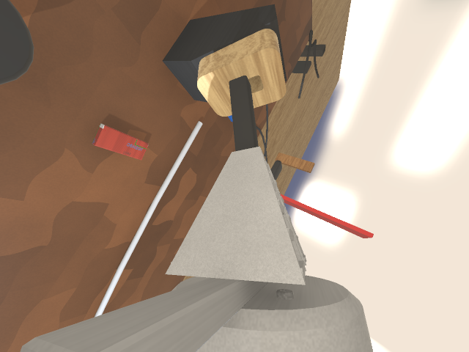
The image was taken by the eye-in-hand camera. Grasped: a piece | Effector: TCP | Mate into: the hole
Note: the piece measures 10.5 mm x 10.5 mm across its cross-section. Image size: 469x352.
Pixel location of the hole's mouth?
(253, 85)
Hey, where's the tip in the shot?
(240, 84)
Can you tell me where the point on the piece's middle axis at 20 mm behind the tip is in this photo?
(243, 115)
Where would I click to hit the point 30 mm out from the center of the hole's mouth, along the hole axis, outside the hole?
(256, 124)
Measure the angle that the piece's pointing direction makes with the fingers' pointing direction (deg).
11
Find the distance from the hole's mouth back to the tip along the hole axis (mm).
6.3
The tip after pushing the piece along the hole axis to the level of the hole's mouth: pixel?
(239, 76)
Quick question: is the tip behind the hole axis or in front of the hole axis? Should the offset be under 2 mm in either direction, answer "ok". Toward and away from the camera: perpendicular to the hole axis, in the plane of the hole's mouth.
in front
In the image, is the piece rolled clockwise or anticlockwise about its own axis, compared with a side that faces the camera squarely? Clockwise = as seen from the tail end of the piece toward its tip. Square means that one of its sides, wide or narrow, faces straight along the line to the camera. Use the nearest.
anticlockwise
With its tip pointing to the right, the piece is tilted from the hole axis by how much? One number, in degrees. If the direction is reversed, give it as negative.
-3
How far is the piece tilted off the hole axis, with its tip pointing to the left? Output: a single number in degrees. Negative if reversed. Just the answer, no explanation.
+3
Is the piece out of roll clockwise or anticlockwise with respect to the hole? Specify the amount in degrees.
1° clockwise
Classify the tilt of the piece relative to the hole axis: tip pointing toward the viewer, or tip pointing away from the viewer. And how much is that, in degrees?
10° toward
